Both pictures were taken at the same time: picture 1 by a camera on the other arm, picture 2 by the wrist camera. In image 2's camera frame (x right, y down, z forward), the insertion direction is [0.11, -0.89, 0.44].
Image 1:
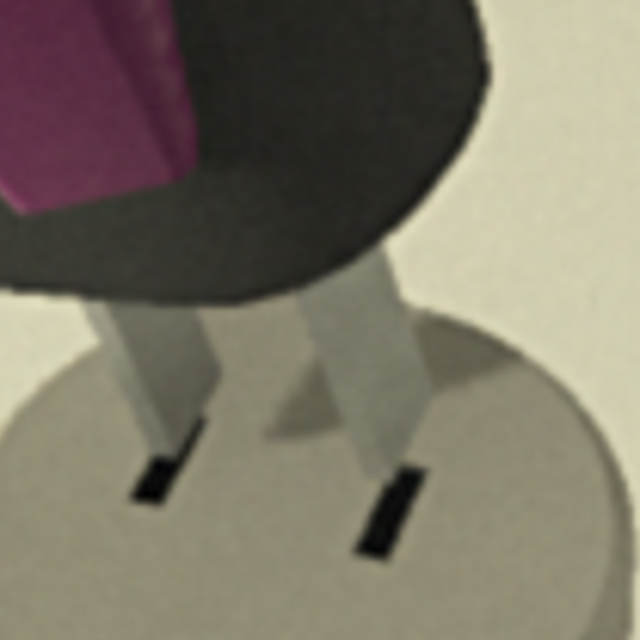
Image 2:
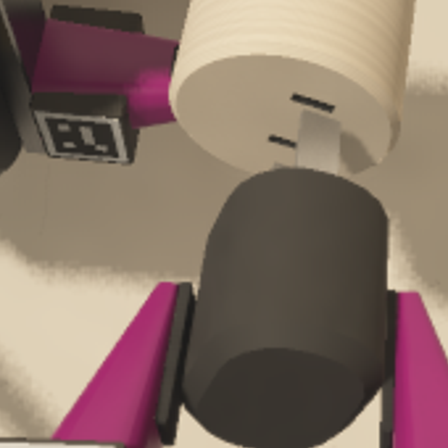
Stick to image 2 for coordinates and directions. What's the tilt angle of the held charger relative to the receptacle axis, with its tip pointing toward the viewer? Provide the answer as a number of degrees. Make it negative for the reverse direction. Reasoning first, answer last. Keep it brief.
If it were straight, the held charger would be seen about 57° from end-on
It's seen about 45° from end-on
Its tail end leans 57 - 45 = 12° toward the viewer, so its tip points away from the viewer
=> -12

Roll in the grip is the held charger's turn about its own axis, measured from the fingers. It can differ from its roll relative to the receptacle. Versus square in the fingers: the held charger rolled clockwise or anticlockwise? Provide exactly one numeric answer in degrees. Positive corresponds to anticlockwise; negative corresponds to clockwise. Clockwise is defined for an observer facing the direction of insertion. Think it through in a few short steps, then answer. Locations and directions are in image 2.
Across its tip, its midline runs from (287, 137) to (324, 150)
Square in the fingers, that would run from (285, 143) to (325, 144)
So it's rolled about 24° clockwise
=> -24

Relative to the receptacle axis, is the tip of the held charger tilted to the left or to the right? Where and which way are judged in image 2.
Left

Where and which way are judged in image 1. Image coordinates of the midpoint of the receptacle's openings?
(278, 484)

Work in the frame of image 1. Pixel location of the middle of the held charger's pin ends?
(294, 430)

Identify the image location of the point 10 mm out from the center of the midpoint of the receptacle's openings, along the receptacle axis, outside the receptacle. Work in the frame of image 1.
(261, 353)

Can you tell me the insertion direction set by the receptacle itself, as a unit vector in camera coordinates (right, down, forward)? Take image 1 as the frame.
[0.00, 0.57, 0.82]

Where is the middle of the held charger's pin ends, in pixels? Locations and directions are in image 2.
(305, 143)

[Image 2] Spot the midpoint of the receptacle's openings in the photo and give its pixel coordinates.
(300, 124)

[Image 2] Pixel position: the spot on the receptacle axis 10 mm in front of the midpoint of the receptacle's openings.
(291, 177)

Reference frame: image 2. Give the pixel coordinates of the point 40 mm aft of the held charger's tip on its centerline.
(283, 353)

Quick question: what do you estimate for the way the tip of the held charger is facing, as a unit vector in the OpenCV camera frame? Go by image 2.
[0.03, -0.79, 0.62]

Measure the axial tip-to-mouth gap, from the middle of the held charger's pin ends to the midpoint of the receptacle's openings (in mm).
2.9 mm

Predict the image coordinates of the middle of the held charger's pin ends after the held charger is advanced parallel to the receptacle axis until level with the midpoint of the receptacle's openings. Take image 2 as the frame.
(308, 128)

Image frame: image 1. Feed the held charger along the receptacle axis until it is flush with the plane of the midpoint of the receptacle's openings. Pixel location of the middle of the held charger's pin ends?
(299, 466)

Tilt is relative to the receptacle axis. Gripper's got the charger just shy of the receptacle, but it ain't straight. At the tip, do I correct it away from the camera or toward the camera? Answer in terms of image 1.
Away

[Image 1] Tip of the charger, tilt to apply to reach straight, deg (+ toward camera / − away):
-5°

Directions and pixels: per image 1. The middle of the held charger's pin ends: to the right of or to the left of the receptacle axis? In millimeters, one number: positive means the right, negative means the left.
1.2
